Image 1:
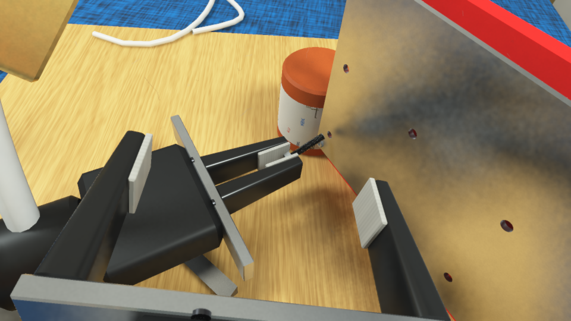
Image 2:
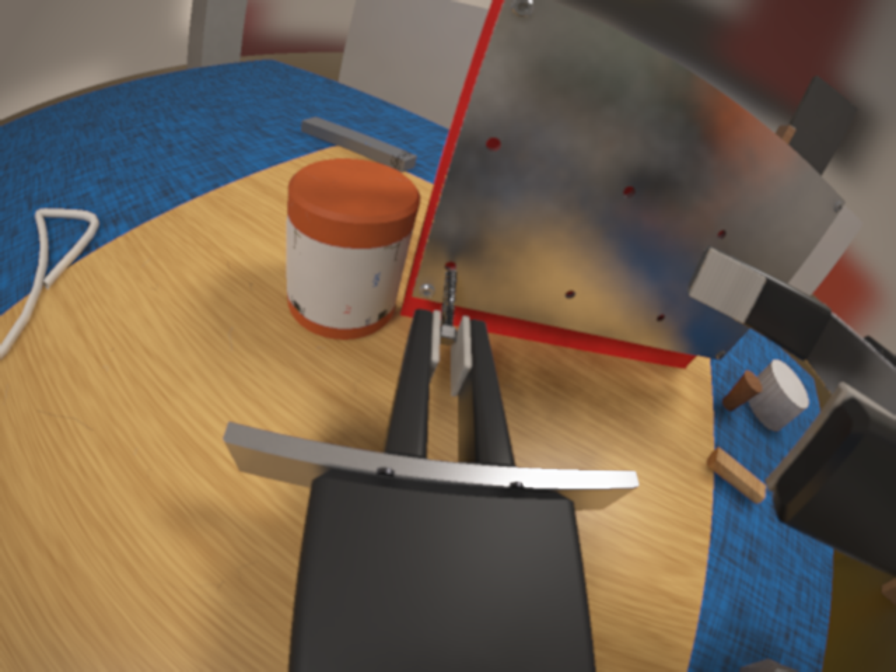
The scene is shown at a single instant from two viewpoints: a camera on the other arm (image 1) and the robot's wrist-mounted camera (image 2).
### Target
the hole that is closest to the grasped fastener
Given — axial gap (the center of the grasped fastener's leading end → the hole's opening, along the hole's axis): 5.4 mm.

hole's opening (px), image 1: (329, 134)
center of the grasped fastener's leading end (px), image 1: (323, 136)
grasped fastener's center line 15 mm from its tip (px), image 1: (304, 147)
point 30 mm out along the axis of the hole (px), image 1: (291, 148)
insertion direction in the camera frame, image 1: [0.87, -0.33, 0.35]
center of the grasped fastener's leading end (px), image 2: (451, 272)
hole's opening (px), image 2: (450, 266)
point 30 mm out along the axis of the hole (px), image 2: (450, 317)
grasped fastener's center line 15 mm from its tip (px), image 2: (448, 305)
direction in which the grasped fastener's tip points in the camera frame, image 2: [0.06, -0.89, 0.46]
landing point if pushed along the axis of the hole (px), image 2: (451, 264)
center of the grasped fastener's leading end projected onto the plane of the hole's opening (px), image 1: (329, 133)

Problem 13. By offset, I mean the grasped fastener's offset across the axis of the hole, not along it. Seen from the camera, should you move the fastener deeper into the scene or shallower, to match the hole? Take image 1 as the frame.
Deeper

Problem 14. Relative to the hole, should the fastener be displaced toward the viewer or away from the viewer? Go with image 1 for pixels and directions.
Away from the viewer

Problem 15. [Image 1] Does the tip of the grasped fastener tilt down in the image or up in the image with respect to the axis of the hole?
up

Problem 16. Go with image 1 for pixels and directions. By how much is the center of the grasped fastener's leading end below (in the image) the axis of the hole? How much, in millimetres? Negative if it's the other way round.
-0.6

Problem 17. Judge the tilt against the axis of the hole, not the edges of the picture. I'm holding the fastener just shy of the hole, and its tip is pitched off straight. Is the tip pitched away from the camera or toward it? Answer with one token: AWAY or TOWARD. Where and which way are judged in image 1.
TOWARD

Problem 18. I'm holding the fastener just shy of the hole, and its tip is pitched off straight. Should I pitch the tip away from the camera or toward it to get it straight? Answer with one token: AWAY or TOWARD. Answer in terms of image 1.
AWAY
